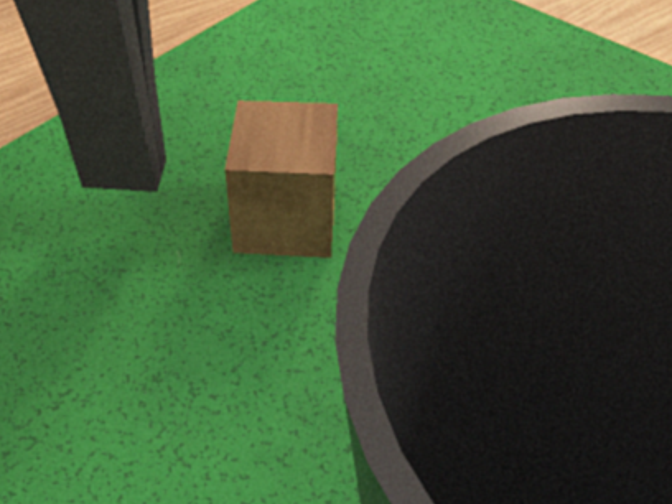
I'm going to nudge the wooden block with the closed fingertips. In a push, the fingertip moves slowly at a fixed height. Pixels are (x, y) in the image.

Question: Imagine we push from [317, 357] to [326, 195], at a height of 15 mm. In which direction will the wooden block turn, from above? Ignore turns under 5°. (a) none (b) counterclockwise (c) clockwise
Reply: b
